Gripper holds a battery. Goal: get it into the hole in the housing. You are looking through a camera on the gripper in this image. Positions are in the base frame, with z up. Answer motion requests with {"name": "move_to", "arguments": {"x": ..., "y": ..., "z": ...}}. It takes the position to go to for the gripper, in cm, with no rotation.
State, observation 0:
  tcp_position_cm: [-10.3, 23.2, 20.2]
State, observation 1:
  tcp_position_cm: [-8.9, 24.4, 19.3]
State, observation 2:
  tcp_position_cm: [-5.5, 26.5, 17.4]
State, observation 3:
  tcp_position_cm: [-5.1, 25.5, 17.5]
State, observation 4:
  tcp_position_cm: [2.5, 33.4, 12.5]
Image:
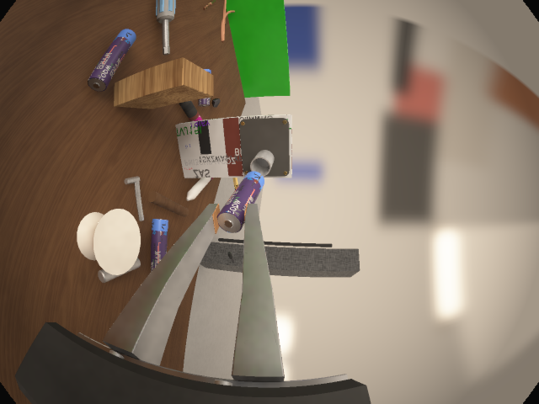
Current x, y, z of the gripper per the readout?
[2.5, 33.4, 12.5]

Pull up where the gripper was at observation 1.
[-8.9, 24.4, 19.3]

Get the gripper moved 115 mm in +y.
{"name": "move_to", "arguments": {"x": 2.5, "y": 44.9, "z": 12.5}}
